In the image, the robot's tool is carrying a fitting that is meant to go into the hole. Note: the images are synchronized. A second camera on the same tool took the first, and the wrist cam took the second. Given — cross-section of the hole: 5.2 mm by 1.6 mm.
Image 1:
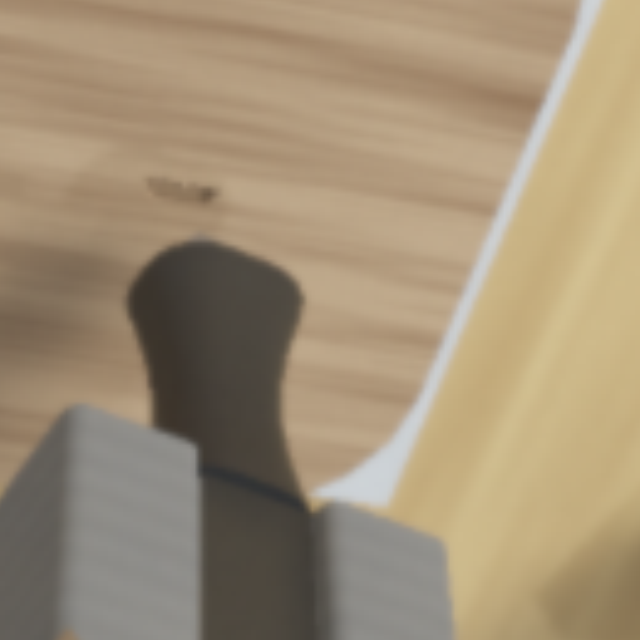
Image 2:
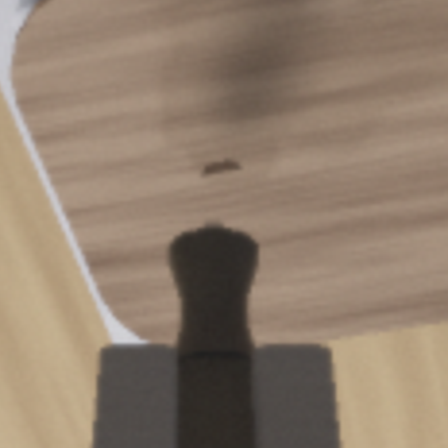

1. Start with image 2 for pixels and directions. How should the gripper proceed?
Turn the fitting 14.5 deg counterclockwise, as seen from its back end. Shift the fitting 1 mm right and 3 mm to the near side. Then slide it straight in.
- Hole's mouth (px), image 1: (180, 193)
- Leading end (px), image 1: (214, 243)
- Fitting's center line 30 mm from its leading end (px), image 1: (219, 607)
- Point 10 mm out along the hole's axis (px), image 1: (184, 295)
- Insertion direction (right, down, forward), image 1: [-0.03, -0.58, 0.81]
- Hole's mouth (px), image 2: (220, 167)
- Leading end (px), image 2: (213, 224)
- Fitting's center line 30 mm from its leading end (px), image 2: (215, 422)
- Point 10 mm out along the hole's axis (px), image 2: (219, 222)
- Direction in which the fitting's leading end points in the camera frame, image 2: [0.00, -0.60, 0.80]
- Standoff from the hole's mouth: 7 mm
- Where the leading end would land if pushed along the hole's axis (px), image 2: (214, 183)
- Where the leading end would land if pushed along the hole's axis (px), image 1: (210, 169)
